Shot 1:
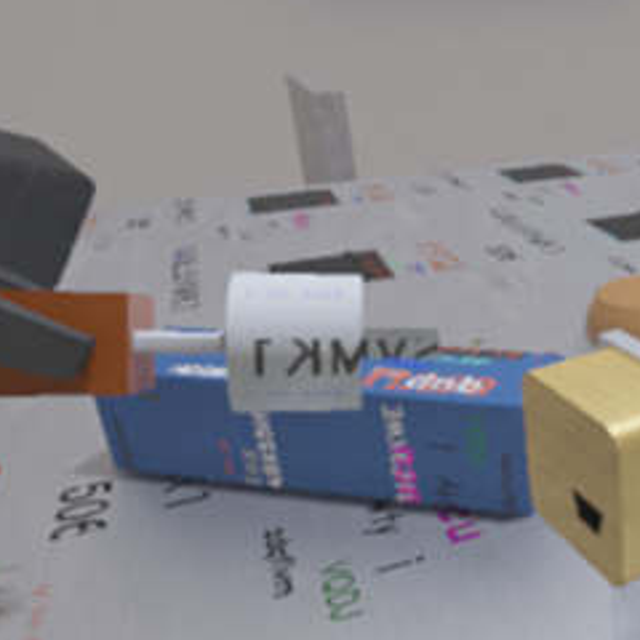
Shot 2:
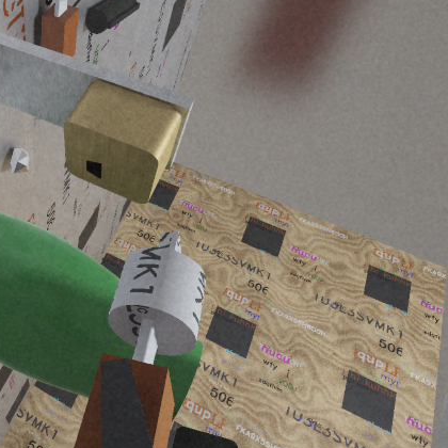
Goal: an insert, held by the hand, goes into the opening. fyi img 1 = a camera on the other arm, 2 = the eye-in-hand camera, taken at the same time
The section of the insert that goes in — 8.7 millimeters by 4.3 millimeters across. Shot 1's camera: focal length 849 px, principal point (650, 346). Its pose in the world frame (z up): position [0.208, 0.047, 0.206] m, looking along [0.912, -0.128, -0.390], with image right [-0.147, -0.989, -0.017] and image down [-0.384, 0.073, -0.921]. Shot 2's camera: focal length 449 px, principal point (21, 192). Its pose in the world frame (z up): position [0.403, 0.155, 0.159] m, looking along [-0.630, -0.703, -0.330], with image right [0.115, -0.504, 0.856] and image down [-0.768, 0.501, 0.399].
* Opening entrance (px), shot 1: (587, 513)
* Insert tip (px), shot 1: (436, 343)
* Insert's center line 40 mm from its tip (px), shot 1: (119, 342)
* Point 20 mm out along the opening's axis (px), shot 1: (471, 560)
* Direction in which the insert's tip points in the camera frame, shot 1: [0.94, 0.00, 0.33]
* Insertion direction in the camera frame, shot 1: [0.82, -0.24, 0.53]
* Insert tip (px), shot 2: (171, 241)
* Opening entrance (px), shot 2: (93, 168)
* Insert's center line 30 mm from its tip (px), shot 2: (146, 346)
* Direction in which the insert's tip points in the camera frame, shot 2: [0.39, -0.67, 0.63]
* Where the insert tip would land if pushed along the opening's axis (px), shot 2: (195, 188)
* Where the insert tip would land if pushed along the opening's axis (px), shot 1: (538, 317)

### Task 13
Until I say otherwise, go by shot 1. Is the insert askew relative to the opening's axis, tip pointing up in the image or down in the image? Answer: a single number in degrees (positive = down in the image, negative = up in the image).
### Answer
16

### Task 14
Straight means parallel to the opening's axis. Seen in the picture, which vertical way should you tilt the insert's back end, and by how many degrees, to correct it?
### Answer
Down, 16°

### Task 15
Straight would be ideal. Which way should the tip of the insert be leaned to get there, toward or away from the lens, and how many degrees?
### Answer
Away from the lens, 11°

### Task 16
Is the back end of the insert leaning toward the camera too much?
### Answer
No

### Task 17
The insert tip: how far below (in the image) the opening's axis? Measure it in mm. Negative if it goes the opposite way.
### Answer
-32

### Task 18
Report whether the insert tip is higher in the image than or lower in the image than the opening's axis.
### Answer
Higher

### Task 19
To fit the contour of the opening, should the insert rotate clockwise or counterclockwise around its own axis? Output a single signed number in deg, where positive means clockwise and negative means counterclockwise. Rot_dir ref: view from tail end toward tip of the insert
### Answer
19

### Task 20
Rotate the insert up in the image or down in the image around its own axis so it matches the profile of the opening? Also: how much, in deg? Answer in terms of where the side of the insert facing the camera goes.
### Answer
Down, 19°
